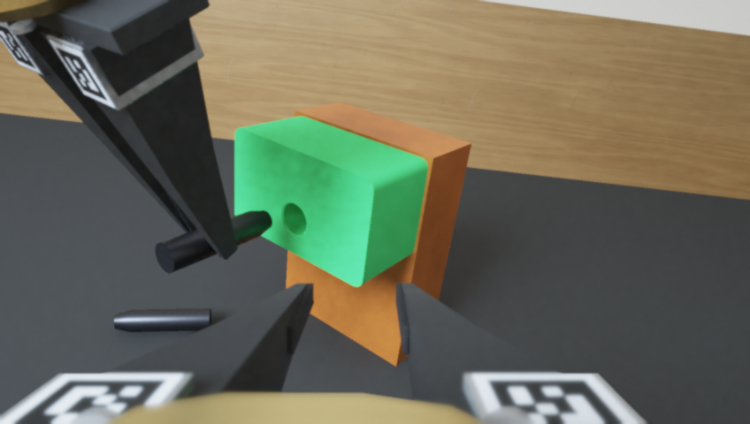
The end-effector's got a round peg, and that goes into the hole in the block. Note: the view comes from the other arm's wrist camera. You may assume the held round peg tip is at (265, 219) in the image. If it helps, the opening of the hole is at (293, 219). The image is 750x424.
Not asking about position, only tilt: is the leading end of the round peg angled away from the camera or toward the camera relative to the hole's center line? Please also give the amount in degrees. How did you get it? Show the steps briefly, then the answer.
Leading end at (265, 219)
30 mm back along its center line: (207, 241)
If it were straight, that would be at (207, 241)
The difference has a component of 0.1 px away from the camera
At about 1.35 px/mm, that's 0.1 / 1.35 = 0.1 mm
Its tail end leans asin(0.1 / 30) = 0° that way
Answer: 0°

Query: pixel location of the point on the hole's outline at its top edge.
(287, 204)

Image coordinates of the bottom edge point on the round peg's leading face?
(269, 228)

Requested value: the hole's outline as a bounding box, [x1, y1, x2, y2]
[282, 204, 305, 235]

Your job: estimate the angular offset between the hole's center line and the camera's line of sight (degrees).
50°

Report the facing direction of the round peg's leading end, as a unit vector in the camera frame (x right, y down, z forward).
[0.60, -0.28, 0.75]

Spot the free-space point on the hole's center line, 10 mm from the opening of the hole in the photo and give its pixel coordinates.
(277, 226)

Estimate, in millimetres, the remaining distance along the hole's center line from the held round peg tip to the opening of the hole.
13.2 mm

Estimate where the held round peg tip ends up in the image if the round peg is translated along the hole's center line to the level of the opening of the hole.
(287, 211)
